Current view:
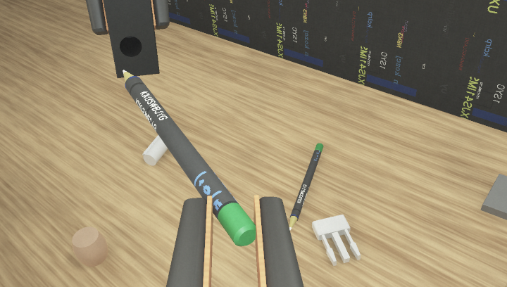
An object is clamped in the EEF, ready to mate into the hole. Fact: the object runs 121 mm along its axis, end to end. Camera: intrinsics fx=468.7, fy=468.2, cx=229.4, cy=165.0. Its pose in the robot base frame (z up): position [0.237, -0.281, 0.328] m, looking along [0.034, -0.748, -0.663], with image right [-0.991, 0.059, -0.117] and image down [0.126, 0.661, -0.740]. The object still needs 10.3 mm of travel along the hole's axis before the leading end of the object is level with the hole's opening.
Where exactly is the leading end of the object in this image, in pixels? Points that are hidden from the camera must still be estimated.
(123, 70)
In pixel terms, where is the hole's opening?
(130, 46)
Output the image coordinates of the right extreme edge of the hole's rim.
(141, 46)
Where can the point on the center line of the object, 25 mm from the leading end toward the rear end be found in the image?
(140, 93)
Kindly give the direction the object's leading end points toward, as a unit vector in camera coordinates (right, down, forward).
[-0.45, -0.52, 0.73]
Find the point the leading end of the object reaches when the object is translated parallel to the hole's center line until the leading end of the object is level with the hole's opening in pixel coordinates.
(122, 61)
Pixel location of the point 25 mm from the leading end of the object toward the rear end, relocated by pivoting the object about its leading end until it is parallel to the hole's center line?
(125, 96)
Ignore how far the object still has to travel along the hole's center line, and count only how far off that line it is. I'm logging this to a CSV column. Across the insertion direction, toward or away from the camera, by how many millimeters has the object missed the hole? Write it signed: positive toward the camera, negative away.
-7.2
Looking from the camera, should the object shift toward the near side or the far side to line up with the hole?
Near side
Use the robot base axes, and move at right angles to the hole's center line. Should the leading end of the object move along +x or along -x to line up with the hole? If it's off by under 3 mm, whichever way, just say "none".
-x
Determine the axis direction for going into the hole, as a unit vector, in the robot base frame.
[0.16, -0.99, -0.05]
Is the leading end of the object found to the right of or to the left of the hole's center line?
left
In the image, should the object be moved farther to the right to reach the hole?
Yes
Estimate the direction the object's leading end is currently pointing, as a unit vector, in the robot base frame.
[0.40, -0.92, -0.04]
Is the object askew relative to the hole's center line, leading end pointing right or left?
left
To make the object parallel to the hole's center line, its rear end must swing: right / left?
left
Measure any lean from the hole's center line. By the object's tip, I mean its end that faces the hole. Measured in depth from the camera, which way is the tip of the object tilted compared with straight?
Away from the camera
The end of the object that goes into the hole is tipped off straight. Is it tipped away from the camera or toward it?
away
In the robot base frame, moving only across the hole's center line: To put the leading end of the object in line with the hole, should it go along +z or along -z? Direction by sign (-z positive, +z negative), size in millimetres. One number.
-6.3
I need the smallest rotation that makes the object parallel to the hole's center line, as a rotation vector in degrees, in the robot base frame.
[0, 1, -14]
